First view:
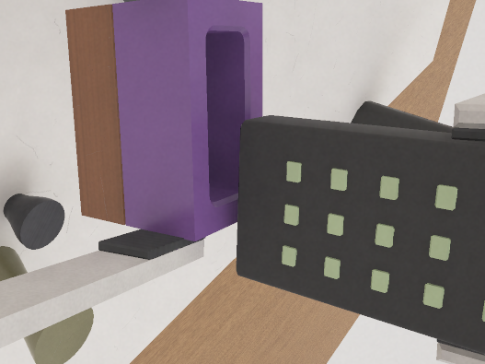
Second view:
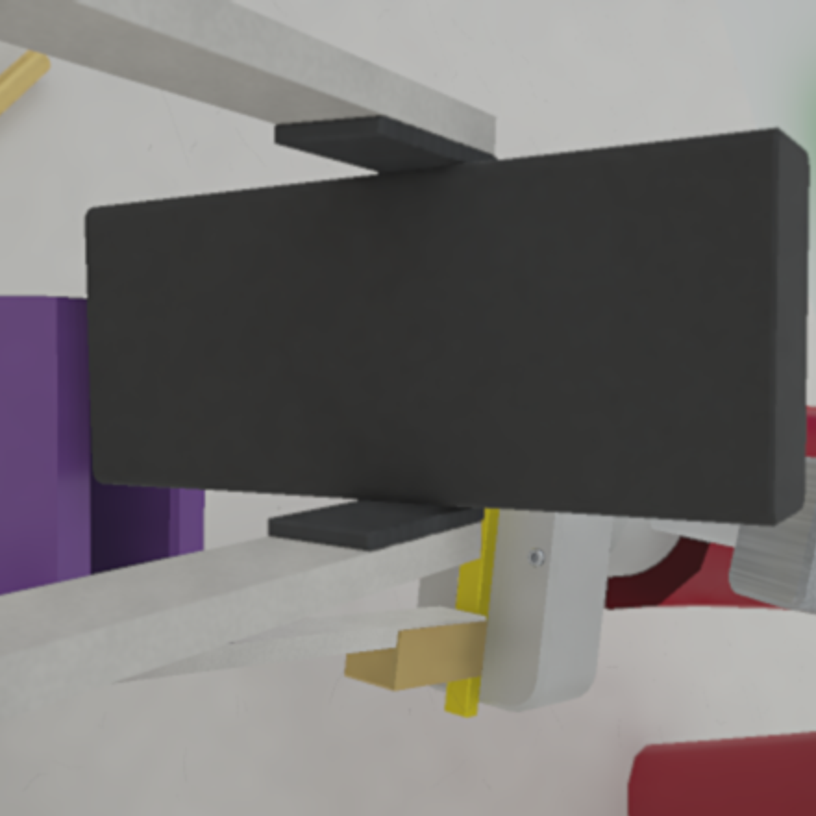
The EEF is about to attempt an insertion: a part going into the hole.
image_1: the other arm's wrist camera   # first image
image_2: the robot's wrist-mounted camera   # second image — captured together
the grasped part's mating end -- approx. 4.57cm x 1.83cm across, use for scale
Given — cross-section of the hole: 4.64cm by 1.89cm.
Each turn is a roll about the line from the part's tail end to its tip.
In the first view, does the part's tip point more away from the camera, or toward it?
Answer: away
